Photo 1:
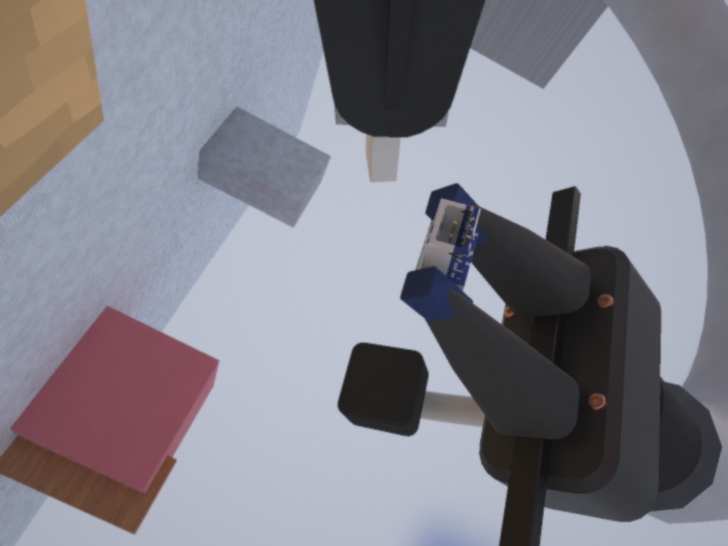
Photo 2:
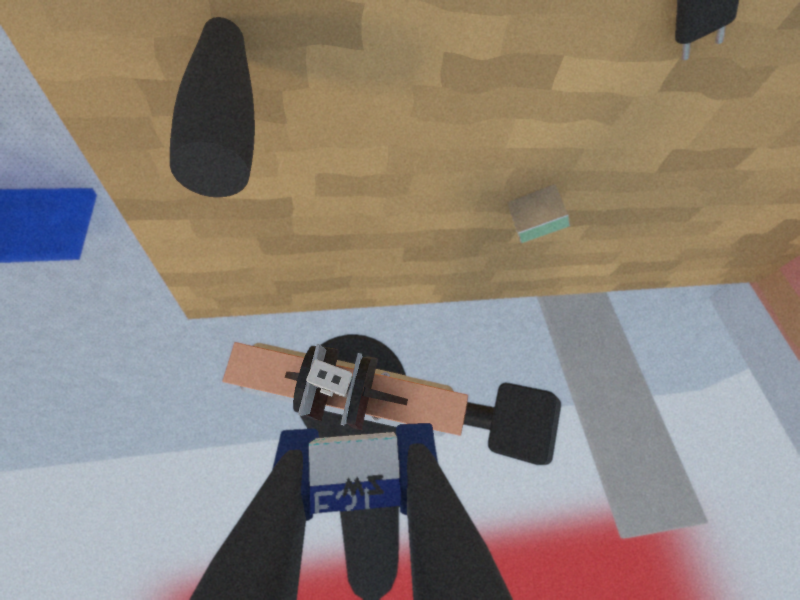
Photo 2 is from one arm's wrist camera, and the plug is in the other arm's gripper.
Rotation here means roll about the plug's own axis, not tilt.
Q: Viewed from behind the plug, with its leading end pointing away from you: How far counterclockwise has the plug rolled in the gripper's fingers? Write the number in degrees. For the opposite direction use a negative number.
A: 7.4

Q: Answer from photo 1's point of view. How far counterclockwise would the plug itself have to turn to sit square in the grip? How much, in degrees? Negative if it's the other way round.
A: -7.4

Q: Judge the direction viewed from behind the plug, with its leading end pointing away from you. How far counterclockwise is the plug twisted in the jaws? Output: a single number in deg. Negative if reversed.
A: 7.4
